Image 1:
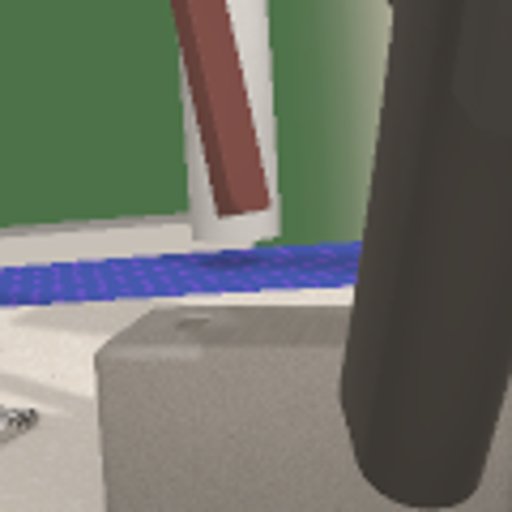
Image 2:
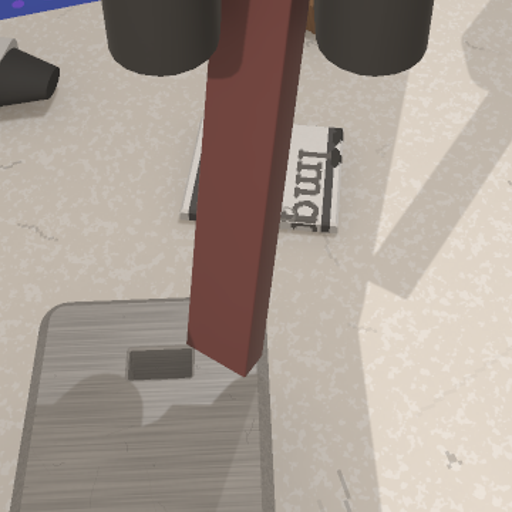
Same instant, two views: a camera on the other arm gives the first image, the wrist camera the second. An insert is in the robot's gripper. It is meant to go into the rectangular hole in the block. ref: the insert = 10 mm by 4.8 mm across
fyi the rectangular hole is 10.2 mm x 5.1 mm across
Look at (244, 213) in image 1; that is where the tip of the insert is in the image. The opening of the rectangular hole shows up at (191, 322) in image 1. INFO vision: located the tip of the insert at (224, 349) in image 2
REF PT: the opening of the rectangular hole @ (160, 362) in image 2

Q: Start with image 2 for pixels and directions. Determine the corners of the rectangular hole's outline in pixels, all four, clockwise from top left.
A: (129, 349), (192, 346), (191, 376), (127, 378)
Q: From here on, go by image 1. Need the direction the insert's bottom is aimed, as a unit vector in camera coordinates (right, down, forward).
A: [0.20, 0.97, 0.11]
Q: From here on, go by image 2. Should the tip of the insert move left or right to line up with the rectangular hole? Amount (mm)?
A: Left, 9.8 mm
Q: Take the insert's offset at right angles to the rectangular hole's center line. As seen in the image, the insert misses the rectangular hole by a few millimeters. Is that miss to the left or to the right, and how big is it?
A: To the right, 9.8 mm
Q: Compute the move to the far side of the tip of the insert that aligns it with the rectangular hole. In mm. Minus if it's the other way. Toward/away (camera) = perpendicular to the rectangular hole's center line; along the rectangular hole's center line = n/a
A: +9.7
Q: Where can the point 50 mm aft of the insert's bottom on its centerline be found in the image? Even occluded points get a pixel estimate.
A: (255, 52)
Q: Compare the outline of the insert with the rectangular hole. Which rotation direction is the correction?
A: Counterclockwise
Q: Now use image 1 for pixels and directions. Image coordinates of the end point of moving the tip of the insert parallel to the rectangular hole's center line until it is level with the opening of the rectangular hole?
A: (249, 310)
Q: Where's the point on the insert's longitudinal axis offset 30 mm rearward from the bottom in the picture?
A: (210, 54)
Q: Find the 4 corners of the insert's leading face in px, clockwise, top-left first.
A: (216, 218), (234, 214), (272, 208), (254, 212)
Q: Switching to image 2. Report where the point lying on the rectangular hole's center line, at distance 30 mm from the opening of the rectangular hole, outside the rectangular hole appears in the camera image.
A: (144, 250)
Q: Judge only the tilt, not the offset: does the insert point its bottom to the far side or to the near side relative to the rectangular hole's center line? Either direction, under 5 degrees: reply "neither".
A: Near side
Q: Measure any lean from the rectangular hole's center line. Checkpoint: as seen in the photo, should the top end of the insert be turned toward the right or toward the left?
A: left
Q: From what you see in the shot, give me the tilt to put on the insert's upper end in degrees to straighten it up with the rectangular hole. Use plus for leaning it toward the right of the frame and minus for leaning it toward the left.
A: -7°
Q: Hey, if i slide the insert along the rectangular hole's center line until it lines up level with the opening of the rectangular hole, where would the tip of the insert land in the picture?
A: (227, 411)
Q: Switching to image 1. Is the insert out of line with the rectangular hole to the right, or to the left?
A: right
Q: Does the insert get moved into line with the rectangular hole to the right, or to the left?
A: left
